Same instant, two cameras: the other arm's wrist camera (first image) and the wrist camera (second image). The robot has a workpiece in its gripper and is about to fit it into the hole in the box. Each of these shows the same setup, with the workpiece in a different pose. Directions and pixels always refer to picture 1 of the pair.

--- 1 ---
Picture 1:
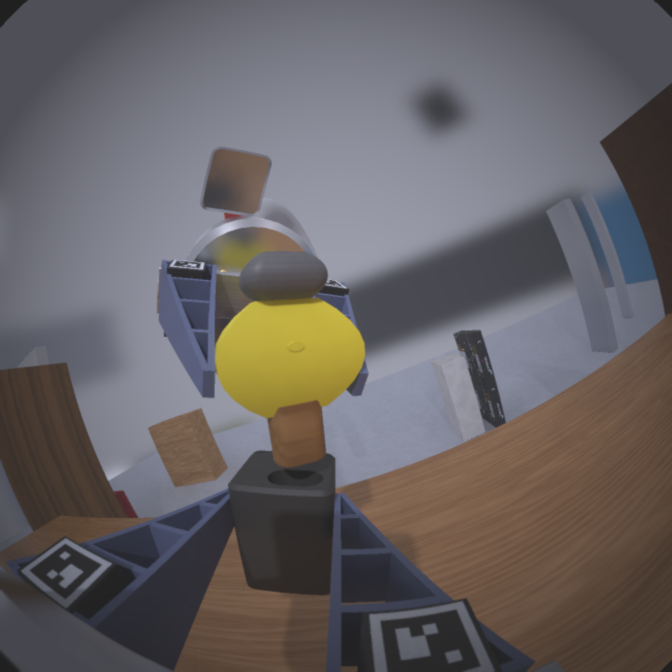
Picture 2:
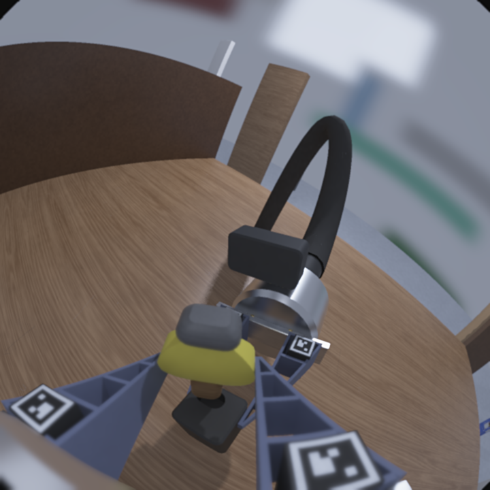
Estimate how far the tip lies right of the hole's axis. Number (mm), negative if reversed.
2.0

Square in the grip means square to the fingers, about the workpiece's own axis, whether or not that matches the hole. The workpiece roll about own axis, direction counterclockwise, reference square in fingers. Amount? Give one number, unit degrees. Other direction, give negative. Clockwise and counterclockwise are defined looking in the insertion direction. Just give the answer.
0

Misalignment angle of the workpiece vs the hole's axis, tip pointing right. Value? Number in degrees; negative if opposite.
5

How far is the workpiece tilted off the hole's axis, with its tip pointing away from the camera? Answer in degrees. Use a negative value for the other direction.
5
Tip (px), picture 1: [300, 457]
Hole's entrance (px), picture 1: [295, 477]
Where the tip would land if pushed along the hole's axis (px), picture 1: [301, 477]

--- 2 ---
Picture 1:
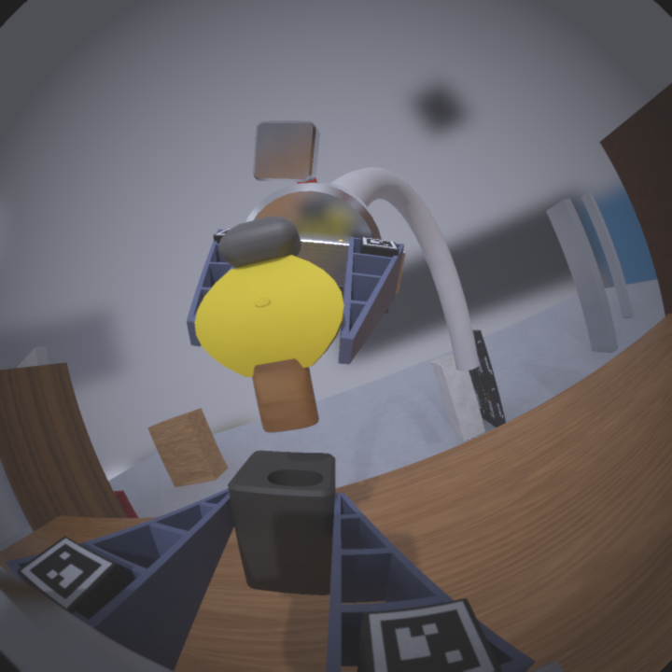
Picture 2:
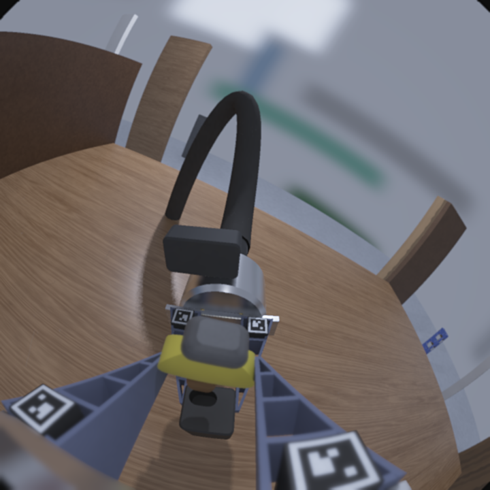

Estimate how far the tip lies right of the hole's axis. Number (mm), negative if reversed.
-0.5

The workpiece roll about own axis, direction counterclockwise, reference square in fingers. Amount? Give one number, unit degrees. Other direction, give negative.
-2

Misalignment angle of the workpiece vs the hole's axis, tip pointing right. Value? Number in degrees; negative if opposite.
10

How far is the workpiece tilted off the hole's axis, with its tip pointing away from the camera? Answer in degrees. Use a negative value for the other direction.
-3
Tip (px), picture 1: [291, 426]
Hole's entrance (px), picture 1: [295, 477]
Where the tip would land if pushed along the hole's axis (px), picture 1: [293, 483]
